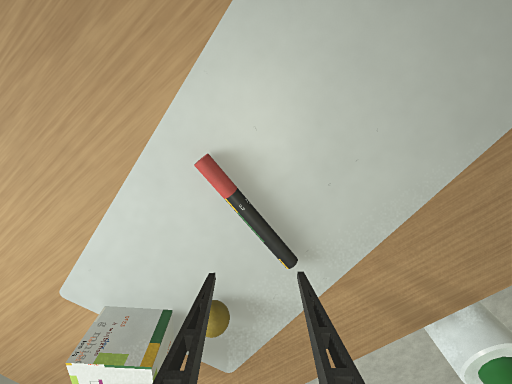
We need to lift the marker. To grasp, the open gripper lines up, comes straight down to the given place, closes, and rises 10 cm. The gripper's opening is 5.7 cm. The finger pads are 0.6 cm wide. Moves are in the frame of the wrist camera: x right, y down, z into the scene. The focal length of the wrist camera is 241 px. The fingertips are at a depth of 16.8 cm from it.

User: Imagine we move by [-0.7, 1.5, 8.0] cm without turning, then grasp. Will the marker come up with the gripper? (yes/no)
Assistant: no

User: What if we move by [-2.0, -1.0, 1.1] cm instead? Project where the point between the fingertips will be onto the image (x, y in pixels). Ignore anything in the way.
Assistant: [228, 256]

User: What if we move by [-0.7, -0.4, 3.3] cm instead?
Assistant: [247, 257]

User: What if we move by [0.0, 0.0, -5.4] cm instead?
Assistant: [256, 315]

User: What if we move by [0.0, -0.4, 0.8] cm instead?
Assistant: [256, 266]

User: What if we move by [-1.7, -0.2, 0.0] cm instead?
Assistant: [231, 271]

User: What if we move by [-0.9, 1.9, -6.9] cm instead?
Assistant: [234, 380]

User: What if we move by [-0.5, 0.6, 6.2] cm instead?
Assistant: [251, 259]
